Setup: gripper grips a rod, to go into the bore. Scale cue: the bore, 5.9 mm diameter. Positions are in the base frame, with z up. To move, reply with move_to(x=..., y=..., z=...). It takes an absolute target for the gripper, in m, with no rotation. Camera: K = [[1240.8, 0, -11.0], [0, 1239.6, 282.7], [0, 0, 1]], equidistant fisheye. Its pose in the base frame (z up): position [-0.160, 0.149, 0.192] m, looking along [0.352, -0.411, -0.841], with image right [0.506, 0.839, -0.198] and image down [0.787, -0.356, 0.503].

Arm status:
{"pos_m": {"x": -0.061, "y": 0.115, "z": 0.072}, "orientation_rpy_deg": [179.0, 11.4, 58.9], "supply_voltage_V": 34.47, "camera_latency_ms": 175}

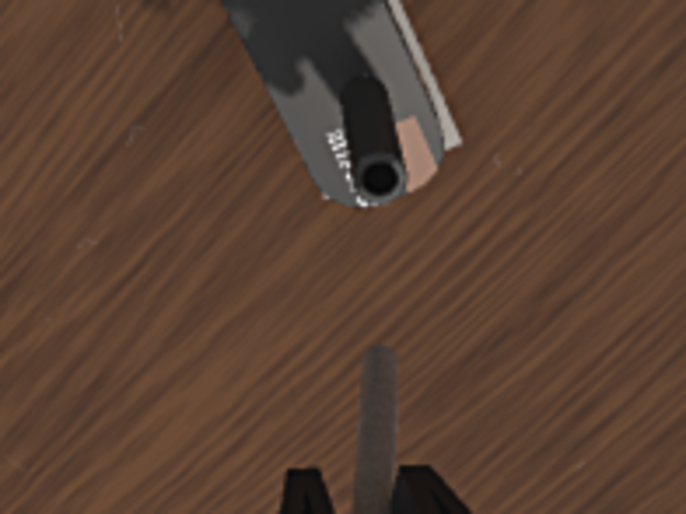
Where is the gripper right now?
{"x": -0.061, "y": 0.115, "z": 0.072}
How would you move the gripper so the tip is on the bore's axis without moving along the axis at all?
move_to(x=-0.074, y=0.123, z=0.072)
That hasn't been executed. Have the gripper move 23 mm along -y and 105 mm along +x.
move_to(x=0.044, y=0.092, z=0.072)
